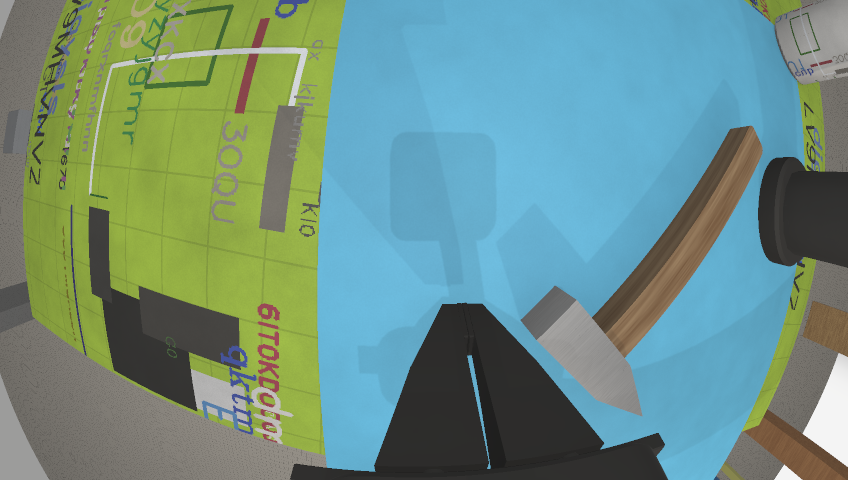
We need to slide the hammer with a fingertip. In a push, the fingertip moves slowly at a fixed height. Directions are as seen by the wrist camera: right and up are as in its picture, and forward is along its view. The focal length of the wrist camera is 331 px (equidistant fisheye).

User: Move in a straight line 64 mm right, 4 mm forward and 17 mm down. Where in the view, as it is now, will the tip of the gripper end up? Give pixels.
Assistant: (579, 336)

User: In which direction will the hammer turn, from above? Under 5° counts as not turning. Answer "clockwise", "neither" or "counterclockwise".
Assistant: neither
